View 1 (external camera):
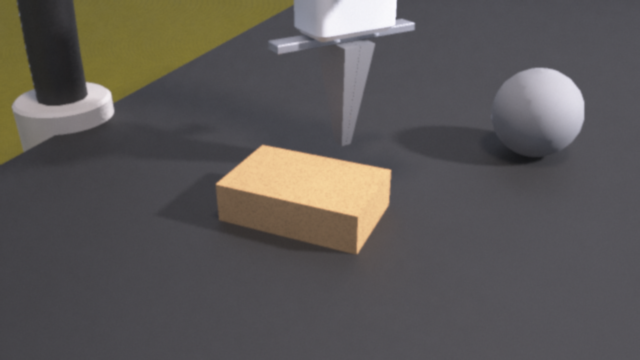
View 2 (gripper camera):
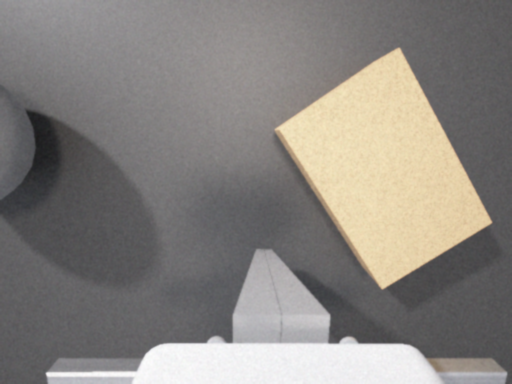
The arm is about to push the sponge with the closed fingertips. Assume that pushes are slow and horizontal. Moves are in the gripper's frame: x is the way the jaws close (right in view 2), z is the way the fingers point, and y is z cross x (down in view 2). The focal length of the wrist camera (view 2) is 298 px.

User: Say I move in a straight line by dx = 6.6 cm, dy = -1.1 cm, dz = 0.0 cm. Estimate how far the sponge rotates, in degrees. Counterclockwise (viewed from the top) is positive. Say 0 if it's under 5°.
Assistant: 20

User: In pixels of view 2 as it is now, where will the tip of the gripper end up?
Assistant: (380, 240)

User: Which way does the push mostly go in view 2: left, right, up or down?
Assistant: right

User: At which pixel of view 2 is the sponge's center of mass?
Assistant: (377, 174)
